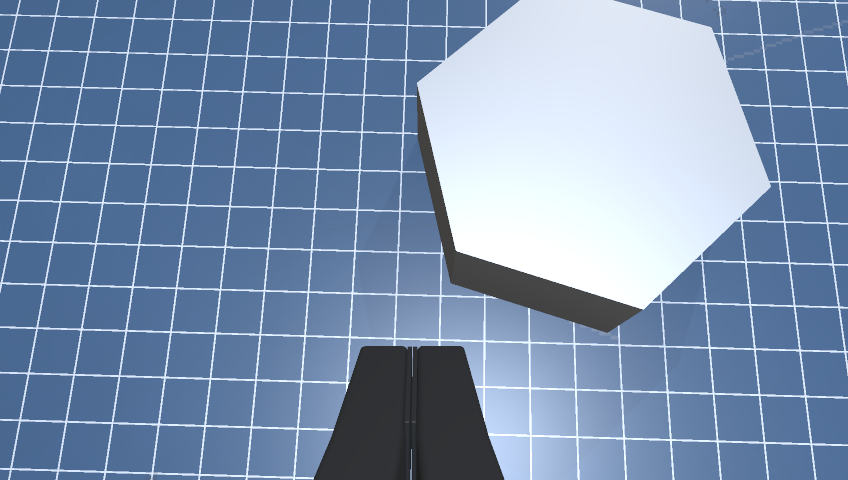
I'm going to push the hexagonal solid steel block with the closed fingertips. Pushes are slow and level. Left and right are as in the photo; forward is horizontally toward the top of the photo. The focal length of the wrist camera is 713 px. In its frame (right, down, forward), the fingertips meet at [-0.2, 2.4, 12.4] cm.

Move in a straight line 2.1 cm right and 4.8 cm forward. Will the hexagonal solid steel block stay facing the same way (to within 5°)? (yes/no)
no

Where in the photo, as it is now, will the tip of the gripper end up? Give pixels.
[523, 123]

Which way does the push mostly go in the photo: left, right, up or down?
up

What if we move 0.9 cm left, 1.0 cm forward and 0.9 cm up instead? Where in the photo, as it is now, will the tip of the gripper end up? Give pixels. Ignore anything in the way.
[358, 311]
